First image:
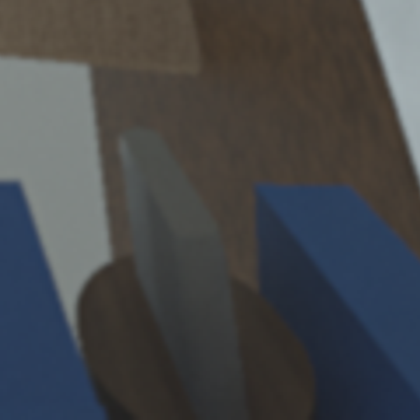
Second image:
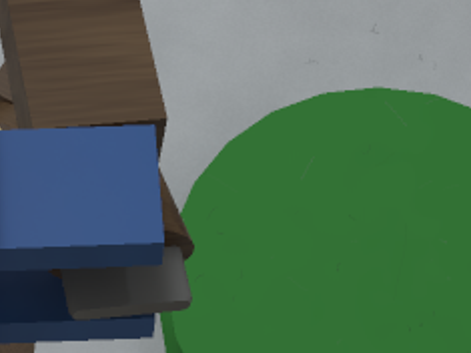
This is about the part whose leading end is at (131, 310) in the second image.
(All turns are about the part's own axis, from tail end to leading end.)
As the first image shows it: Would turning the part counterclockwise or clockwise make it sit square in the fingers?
counterclockwise
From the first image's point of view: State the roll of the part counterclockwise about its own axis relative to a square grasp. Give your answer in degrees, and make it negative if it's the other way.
-4
